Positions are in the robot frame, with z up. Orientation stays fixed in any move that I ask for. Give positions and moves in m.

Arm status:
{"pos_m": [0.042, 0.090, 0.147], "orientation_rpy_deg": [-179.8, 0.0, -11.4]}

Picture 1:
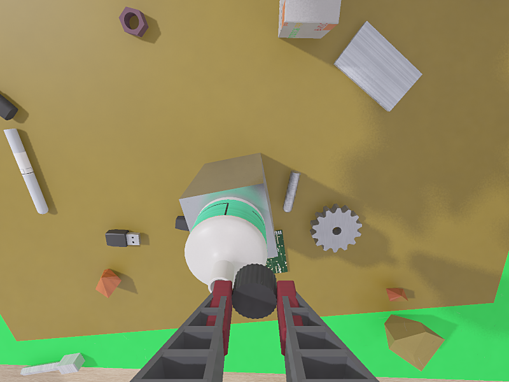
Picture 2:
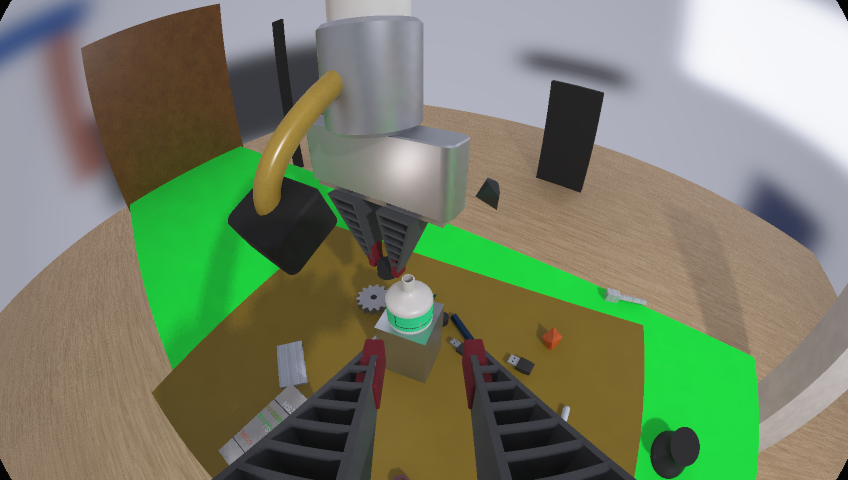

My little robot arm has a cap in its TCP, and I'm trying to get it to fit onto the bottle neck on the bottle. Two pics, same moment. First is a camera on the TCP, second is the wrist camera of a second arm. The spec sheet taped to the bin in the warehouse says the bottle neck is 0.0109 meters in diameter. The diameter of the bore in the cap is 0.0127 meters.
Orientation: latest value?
[-179.8, 0.0, -11.4]
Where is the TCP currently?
[0.042, 0.090, 0.147]
